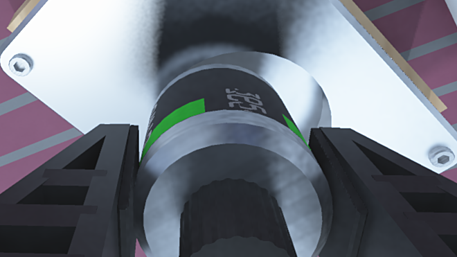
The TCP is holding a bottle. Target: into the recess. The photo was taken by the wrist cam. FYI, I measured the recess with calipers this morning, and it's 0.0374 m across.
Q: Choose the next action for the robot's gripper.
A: Tilt the bottle's tail end 2.1° left and 11.5° away from the camera, pivoting on its leading end. Shift the bottle 5 mm right and 3 mm away from the camera. Then slide it straight in.

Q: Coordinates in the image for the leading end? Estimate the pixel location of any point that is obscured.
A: [217, 126]

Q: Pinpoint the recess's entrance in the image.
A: [241, 129]

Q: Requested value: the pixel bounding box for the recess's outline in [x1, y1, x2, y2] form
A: [155, 52, 331, 194]

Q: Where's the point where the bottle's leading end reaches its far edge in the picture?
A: [224, 177]

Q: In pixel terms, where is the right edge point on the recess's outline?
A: [331, 121]

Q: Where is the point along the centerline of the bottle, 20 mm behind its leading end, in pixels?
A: [224, 175]

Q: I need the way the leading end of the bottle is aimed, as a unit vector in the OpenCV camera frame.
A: [0.07, -0.28, 0.96]

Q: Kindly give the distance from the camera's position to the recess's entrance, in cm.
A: 9.8 cm

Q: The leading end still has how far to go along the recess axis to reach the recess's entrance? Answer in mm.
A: 3 mm

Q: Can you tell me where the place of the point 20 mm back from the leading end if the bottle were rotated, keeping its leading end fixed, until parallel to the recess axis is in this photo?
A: [222, 195]
